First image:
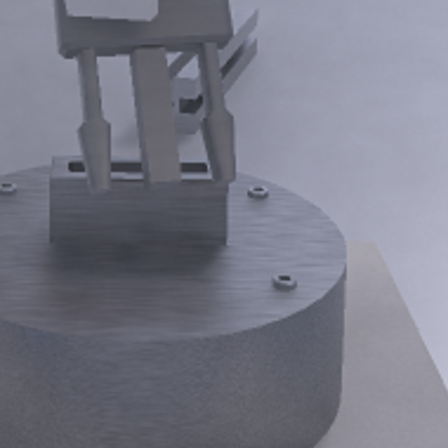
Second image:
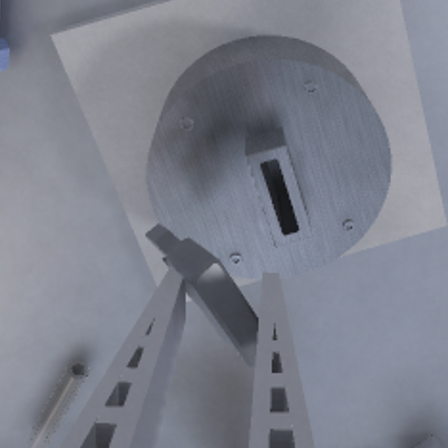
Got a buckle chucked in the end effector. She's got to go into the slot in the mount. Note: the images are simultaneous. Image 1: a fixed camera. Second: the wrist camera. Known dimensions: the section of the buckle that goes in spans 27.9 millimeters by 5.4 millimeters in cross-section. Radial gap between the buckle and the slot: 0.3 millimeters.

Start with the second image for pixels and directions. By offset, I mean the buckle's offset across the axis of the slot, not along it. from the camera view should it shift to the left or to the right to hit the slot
to the right
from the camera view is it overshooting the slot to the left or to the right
to the left
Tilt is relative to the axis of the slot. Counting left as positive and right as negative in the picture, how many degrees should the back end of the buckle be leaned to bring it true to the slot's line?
26°
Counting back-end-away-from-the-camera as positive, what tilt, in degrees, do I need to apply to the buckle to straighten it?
17 degrees
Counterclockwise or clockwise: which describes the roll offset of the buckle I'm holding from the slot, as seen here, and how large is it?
Counterclockwise, 12°.
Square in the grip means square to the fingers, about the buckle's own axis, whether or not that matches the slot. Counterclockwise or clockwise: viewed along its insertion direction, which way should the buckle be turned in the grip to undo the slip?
It should be turned clockwise in the grip.
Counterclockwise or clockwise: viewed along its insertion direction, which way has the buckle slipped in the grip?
It has slipped counterclockwise in the grip.
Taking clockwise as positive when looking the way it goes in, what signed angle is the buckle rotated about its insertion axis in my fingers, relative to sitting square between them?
-36°
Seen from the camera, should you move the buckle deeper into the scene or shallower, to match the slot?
Shallower
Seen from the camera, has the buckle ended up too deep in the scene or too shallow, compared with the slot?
Too deep
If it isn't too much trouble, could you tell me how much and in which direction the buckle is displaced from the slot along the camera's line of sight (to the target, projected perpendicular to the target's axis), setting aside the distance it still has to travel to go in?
14.8 mm away from the camera
